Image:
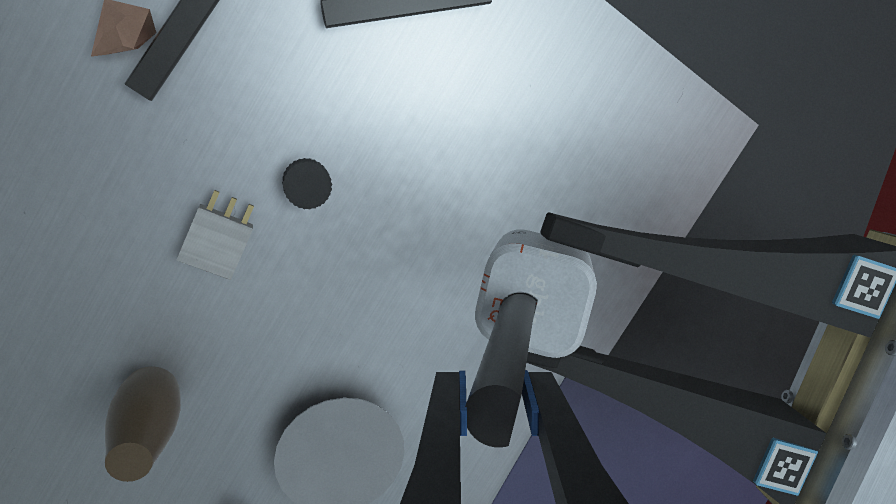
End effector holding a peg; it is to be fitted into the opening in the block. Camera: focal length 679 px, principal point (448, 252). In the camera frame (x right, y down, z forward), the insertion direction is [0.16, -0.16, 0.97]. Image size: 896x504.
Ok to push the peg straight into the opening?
Yes. It's lined up and straight, so slide it straight in.
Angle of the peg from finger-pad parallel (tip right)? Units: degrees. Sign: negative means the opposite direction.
9
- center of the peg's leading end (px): (520, 314)
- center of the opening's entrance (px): (520, 313)
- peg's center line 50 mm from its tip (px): (507, 370)
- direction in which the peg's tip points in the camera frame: [0.16, -0.16, 0.97]
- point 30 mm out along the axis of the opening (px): (513, 343)
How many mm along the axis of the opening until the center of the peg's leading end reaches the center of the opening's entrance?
Hard to tell from nearly end-on: about 0 to 5 mm. A look from the side would settle it.
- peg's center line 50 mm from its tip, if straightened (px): (507, 370)
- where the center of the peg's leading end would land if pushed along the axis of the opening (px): (520, 314)
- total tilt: 0 deg
